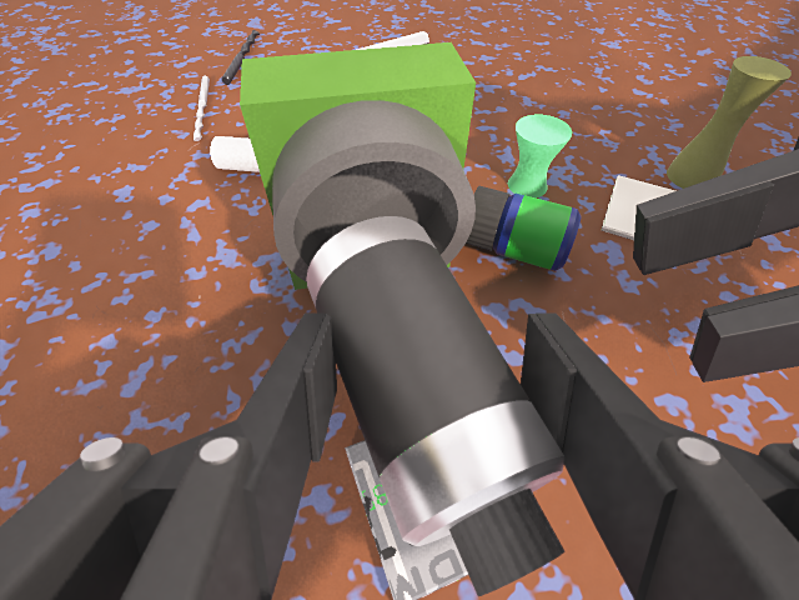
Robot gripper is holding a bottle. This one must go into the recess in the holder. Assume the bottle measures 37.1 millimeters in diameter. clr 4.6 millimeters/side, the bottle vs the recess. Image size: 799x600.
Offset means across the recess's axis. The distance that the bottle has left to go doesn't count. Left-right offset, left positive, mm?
4.6 mm
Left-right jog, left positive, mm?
-4.6 mm
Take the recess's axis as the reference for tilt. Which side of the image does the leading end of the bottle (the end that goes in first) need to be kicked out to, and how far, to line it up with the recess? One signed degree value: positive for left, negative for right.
-11.5°
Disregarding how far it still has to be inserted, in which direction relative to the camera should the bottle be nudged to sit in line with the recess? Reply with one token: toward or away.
toward
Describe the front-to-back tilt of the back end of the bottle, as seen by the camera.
Leaning away from the camera
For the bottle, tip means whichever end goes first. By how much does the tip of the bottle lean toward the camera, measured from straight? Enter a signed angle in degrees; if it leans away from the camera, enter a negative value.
4.1°
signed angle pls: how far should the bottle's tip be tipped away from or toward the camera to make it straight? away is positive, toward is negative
+4.1°
